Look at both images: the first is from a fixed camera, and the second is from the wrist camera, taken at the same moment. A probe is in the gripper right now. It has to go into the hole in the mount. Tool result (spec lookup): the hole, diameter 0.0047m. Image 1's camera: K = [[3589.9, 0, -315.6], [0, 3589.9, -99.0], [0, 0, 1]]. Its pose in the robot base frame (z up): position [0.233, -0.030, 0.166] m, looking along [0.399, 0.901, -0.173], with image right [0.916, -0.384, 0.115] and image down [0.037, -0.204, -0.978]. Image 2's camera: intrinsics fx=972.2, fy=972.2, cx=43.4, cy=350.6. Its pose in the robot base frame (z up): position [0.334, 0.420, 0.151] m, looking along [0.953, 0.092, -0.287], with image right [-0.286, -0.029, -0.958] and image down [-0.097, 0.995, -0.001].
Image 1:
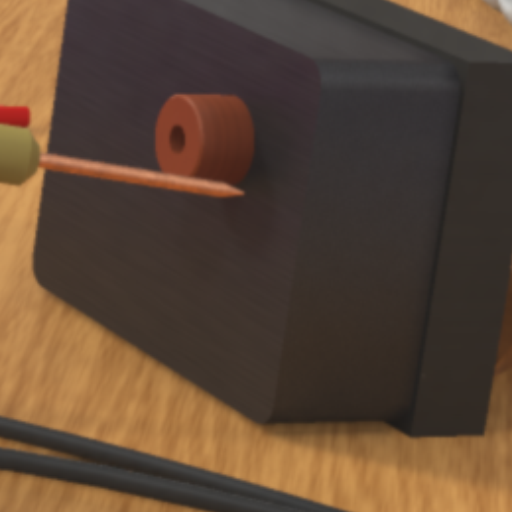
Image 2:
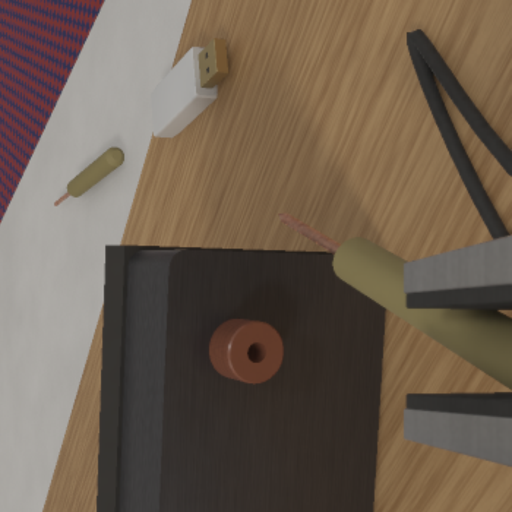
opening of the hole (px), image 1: (177, 139)
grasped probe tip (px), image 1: (243, 193)
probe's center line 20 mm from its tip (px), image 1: (114, 172)
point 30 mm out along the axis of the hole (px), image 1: (8, 137)
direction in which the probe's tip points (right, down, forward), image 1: [0.98, 0.17, 0.14]
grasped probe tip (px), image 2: (278, 214)
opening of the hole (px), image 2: (256, 352)
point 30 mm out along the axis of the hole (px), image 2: (332, 367)
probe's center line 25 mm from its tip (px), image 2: (332, 246)
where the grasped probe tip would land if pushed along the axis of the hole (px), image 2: (263, 215)
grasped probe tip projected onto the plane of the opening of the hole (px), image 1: (282, 193)

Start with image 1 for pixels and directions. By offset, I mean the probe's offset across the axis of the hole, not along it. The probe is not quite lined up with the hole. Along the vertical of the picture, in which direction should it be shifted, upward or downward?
Upward

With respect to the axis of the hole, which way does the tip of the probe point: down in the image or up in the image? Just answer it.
down

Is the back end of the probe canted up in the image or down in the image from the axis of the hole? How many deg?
8° up

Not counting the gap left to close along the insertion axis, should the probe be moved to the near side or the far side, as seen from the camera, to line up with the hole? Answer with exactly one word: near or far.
far

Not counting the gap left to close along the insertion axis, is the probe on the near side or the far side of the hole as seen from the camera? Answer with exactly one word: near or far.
near

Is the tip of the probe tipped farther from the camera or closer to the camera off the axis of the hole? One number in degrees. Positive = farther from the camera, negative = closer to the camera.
-15

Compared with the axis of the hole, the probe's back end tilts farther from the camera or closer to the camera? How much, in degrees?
15° farther
